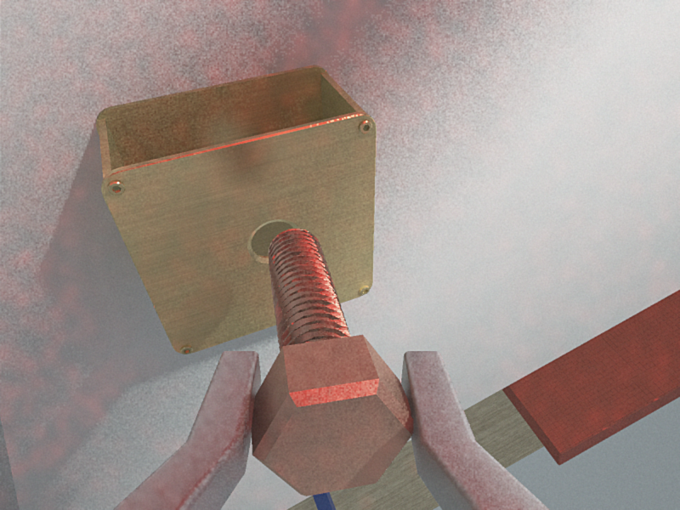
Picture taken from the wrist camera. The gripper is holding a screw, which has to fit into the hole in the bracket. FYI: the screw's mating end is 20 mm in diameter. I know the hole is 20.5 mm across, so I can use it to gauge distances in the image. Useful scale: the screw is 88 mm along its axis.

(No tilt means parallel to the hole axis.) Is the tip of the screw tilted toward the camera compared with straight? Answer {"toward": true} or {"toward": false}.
{"toward": false}
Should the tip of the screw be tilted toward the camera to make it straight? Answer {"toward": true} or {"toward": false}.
{"toward": true}
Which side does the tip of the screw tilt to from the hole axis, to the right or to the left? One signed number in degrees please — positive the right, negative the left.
7
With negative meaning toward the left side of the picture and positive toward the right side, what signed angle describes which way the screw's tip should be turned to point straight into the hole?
-7°
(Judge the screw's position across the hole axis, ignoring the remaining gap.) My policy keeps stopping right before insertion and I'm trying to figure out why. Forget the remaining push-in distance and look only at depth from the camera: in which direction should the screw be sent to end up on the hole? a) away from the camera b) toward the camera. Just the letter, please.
a
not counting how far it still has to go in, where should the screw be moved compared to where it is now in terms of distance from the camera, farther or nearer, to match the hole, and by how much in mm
farther, 20 mm
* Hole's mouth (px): (274, 242)
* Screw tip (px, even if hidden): (294, 251)
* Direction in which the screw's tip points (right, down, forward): [-0.17, -0.47, 0.87]
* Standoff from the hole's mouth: 31 mm
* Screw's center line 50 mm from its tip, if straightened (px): (348, 357)
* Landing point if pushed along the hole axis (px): (270, 203)
